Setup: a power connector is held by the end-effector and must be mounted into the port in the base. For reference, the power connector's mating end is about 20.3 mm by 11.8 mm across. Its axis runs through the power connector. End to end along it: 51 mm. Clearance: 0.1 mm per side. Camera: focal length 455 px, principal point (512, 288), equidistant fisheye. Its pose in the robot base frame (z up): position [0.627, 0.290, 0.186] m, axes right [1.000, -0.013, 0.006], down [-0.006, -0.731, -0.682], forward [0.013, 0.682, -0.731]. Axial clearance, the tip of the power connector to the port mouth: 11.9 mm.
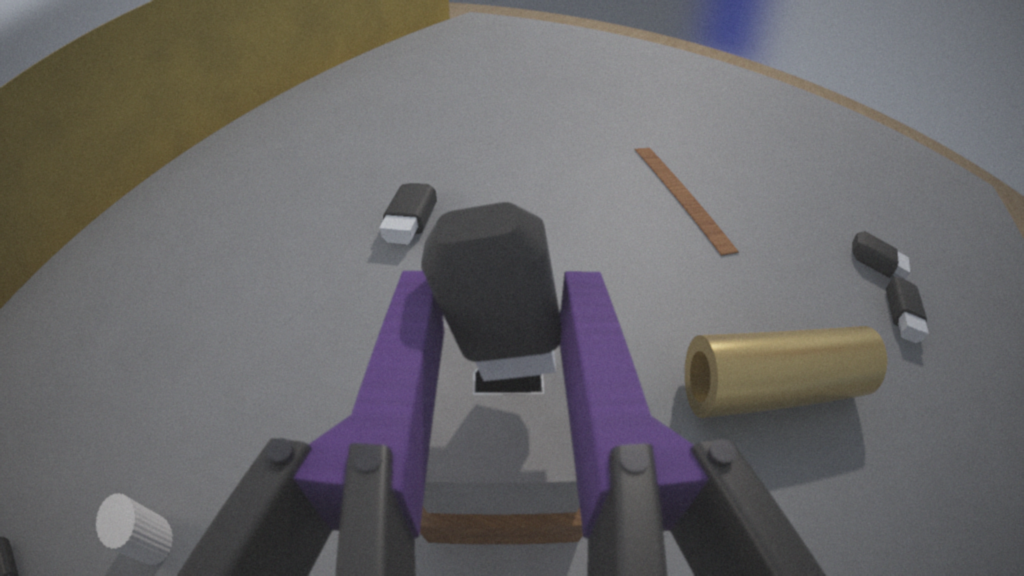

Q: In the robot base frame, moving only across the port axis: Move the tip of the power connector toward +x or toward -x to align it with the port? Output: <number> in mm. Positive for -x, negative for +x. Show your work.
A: Move to the right ≈ -3.2 mm, along [1.00, -0.03, 0.00]
Move further from the camera ≈ 1.9 mm, along [0.03, 1.00, 0.00]
x: -3.2 × 1.0 + 1.9 × 0.03 = -3.1 mm
=> 3.1
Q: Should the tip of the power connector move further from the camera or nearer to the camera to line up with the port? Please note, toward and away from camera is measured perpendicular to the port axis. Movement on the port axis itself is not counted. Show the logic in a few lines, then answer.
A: Leading end at (519, 359), port at (508, 376)
Gap along the axis ≈ 11.9 mm
Pushed straight in, it lands at (518, 381)
Its miss has a component of 5.2 px nearer to the camera
Scale that way ≈ 2.76 px/mm
Offset = 5.2 / 2.76 = 1.9 mm
=> Further
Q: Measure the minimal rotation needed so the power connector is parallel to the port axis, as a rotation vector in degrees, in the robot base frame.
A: [0, 11, 0]
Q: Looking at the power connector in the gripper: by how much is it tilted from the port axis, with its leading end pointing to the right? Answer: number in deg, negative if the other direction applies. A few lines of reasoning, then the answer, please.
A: Leading end at (519, 359)
50 mm back along its center line: (476, 224)
If it were straight, that would be at (523, 220)
The difference has a component of 46.7 px to the left
At about 4.91 px/mm, that's 46.7 / 4.91 = 9.5 mm
Its top leans asin(9.5 / 50) = 11° that way, so its leading end points to the right
=> 11
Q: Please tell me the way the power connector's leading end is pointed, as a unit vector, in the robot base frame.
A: [0.19, 0.00, -0.98]
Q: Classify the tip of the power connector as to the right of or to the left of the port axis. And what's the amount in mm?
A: Right, 3.2 mm
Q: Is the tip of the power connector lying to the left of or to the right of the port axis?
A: Right
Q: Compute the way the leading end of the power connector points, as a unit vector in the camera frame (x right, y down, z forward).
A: [0.18, 0.67, 0.72]
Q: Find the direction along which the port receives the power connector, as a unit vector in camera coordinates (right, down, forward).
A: [-0.01, 0.68, 0.73]
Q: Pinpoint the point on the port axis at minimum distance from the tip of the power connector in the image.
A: (508, 354)
